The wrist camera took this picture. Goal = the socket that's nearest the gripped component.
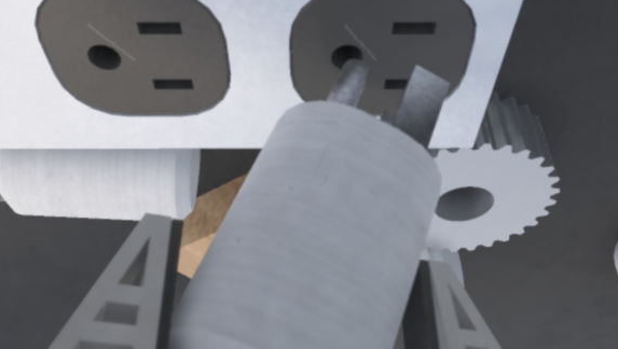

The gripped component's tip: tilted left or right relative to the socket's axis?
Right
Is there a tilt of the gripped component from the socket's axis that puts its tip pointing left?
No
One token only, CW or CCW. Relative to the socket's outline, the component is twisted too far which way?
CW
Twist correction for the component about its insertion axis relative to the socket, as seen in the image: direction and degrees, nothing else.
counterclockwise 19°
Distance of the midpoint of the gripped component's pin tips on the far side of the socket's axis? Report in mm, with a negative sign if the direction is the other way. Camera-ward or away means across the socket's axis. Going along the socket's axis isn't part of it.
+0.2
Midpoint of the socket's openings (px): (380, 57)
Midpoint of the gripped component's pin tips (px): (388, 84)
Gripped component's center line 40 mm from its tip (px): (305, 279)
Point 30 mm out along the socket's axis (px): (395, 192)
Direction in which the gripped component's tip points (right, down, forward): [0.35, -0.77, 0.53]
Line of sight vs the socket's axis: 41°
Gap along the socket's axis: 6.9 mm
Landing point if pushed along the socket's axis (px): (384, 57)
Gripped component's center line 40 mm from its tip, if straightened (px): (413, 293)
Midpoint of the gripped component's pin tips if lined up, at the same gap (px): (383, 84)
